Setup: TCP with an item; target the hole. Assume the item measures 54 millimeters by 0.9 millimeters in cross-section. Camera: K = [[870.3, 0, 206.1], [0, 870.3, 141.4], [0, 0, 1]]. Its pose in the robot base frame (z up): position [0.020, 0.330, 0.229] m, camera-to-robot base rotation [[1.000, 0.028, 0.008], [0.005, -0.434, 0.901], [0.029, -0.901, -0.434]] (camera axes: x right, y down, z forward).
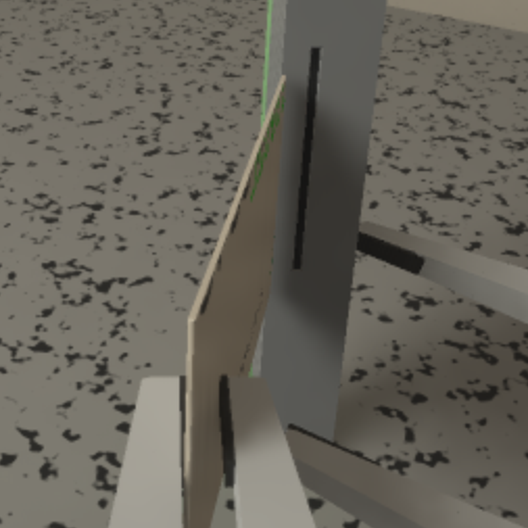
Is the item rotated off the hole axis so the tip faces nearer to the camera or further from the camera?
further
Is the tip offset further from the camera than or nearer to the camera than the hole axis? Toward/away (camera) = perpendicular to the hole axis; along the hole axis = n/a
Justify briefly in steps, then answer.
Tip at [275, 189], hole at [306, 166]
Gap along the axis ≈ 2.1 mm
Pushed straight in, it lands at [275, 185]
Its miss has a component of 14.8 px further from the camera
Scale that way ≈ 3.98 px/mm
Offset = 14.8 / 3.98 = 3.7 mm
Answer: further
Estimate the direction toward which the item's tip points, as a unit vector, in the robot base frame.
[0.20, 0.98, -0.01]
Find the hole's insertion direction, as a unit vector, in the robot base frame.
[0.02, 1.00, 0.00]
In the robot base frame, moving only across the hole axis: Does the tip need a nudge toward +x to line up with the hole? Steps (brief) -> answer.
Move to the right ≈ 7.3 mm, along [0.98, -0.02, 0.19]
Move further from the camera ≈ -3.7 mm, along [0.19, 0.00, -0.98]
x: 7.3 × 0.98 + -3.7 × 0.19 = 6.5 mm
Answer: yes
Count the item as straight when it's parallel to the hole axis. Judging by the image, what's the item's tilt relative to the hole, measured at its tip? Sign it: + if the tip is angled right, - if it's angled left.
10°
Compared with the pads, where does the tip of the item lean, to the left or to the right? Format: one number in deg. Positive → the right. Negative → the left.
14
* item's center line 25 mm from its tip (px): [258, 248]
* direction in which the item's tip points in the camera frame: [0.21, -0.41, 0.89]
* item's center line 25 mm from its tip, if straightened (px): [282, 251]
